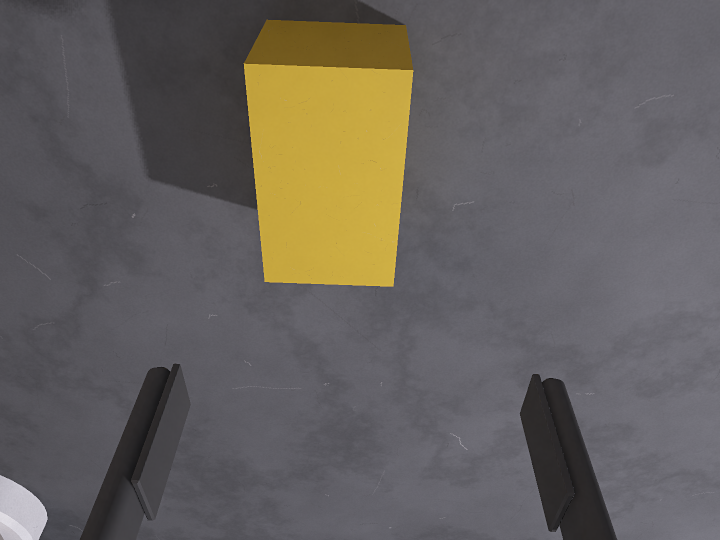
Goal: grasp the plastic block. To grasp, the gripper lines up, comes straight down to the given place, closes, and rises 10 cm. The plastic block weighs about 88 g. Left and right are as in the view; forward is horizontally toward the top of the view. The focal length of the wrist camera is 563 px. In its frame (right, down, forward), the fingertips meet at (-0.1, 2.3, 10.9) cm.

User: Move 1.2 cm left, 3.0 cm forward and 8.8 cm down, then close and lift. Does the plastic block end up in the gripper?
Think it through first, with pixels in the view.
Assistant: Open fingertips: (202, 70) and (435, 77)
Their height above the table: 1.0 cm
Way in: clear.
The fingers overlap it by 2.6 cm from their tips.
Width at the pads: 4.0 cm
Once gripped, the pads press on it head-on.
Weight: about 88 g
Center of mass: (332, 158), 2.2 cm horizontally from the middle of where it's gripped
The pads can hold that.
Answer: Yes

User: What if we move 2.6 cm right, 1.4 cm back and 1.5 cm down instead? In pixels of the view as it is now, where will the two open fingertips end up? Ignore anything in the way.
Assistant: (325, 373) and (613, 381)

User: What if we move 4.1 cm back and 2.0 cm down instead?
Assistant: (234, 424) and (481, 432)

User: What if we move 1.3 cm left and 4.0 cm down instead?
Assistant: (176, 258) and (440, 265)

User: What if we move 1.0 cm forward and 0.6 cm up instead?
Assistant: (168, 372) and (545, 382)
